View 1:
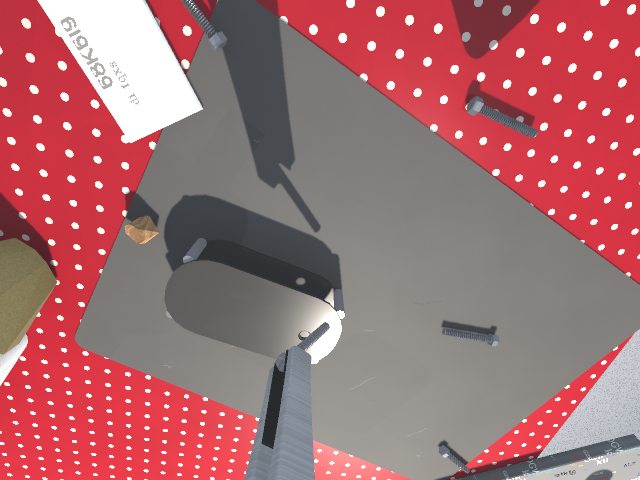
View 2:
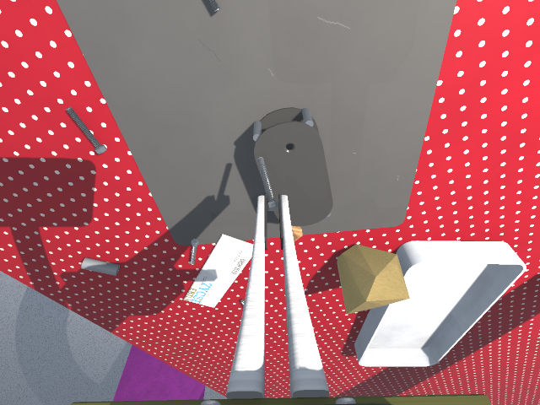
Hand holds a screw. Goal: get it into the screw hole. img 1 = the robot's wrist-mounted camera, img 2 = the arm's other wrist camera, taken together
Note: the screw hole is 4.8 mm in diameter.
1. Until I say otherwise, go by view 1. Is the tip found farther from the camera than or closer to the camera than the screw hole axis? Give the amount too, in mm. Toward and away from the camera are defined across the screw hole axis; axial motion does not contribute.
15 mm closer

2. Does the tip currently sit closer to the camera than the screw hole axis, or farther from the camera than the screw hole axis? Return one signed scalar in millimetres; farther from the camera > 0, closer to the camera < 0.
-15

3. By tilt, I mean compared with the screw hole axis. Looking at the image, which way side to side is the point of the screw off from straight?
Right

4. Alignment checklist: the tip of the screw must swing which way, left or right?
left

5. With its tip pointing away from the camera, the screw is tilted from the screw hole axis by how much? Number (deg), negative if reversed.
8

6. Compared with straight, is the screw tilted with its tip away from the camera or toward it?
It's tilted with its tip away from the camera.

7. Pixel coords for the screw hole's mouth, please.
(304,335)

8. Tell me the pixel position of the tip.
(326,325)

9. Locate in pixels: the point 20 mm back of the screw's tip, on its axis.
(301,348)

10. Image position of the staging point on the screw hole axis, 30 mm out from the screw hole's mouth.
(301,384)

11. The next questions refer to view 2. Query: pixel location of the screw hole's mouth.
(289,147)

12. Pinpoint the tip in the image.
(260,158)

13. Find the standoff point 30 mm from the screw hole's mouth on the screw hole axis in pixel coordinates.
(293,175)

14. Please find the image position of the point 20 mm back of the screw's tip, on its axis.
(268,188)

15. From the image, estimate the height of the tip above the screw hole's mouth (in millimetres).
11

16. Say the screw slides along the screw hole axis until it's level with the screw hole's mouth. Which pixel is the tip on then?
(260,149)

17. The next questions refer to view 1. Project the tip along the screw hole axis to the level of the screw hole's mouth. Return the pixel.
(326,311)
